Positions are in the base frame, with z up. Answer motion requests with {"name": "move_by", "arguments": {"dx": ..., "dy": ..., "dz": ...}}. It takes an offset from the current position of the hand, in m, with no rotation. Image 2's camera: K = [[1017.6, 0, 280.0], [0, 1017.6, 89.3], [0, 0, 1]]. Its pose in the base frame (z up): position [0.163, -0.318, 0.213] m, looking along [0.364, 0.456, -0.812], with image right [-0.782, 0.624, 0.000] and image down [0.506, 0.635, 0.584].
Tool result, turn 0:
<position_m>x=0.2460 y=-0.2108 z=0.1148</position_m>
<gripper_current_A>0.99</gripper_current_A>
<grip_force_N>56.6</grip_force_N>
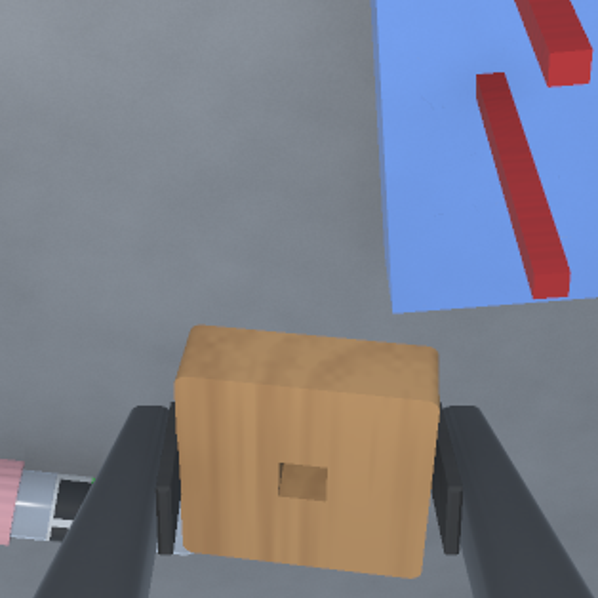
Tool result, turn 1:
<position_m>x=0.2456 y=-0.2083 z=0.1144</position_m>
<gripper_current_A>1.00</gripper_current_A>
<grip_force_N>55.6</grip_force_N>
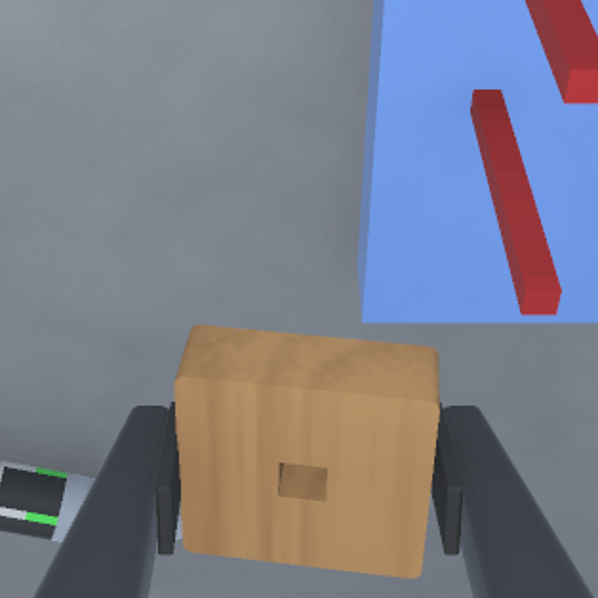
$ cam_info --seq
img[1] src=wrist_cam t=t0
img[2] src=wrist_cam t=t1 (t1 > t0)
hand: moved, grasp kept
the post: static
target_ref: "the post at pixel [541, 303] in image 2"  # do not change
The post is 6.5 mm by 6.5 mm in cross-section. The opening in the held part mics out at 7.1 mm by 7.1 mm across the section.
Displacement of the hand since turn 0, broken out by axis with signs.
x=-0.0004 y=0.0025 z=-0.0004
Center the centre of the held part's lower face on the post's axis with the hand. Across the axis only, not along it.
{"name": "move_by", "arguments": {"dx": -0.0306, "dy": 0.0307, "dz": 0.0000}}
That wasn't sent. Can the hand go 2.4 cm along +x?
{"name": "move_by", "arguments": {"dx": 0.0240, "dy": 0.0000, "dz": 0.0000}}
